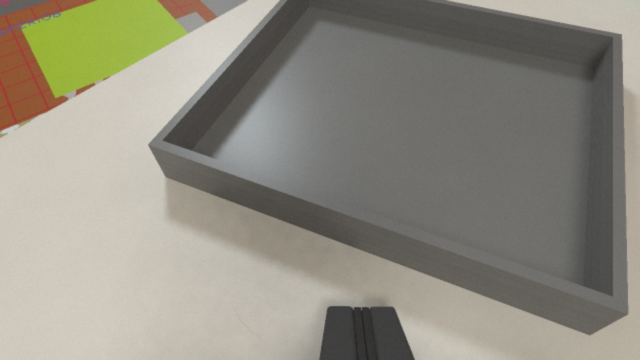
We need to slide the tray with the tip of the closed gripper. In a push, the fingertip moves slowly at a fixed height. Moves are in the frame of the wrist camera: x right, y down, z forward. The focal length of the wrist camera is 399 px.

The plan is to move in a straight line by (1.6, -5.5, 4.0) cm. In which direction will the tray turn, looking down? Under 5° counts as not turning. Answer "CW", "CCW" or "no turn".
no turn

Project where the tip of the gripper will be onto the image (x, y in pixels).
(388, 161)

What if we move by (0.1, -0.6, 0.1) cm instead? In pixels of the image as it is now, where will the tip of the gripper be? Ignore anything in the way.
(362, 302)

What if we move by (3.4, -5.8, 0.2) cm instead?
(460, 145)

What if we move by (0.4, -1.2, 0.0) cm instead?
(371, 284)

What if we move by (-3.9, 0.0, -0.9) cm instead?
(236, 332)
